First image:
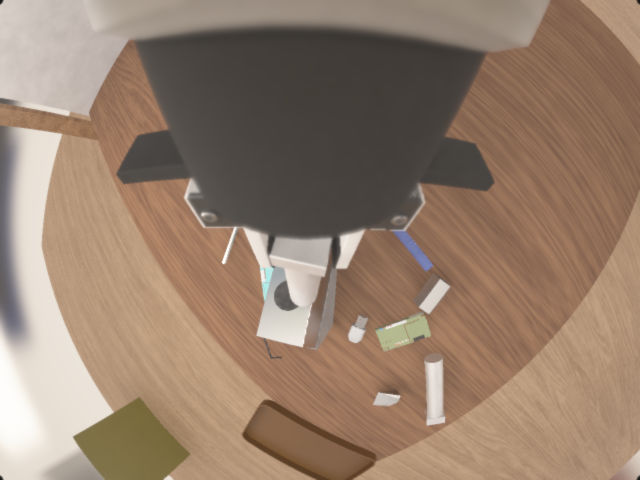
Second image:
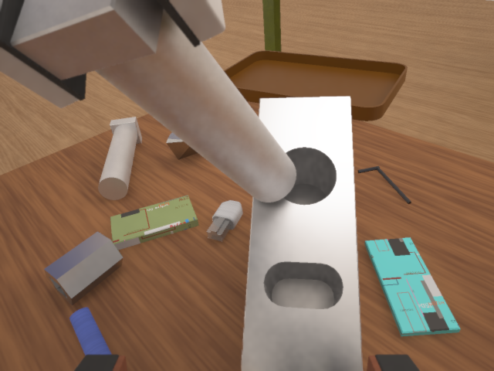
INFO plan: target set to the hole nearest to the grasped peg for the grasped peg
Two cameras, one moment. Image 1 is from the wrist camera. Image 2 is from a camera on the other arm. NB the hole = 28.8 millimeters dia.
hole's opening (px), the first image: (288, 295)
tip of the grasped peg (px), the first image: (303, 293)
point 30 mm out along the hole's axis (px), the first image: (276, 286)
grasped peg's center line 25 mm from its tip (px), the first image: (303, 286)
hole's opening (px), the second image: (304, 175)
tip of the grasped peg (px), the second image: (270, 177)
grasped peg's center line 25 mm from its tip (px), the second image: (248, 154)
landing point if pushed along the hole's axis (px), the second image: (271, 180)
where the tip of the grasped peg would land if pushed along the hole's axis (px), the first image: (304, 294)
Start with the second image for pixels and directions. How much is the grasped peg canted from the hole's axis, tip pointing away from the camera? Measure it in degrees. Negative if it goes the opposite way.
1
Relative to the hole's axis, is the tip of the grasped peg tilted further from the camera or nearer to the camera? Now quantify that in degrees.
1° further
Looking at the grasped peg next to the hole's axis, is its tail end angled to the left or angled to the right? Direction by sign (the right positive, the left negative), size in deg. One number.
-16
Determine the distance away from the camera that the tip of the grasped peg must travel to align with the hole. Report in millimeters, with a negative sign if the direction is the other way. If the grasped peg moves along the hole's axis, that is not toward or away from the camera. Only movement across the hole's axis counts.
2
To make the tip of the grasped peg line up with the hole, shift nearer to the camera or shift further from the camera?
further
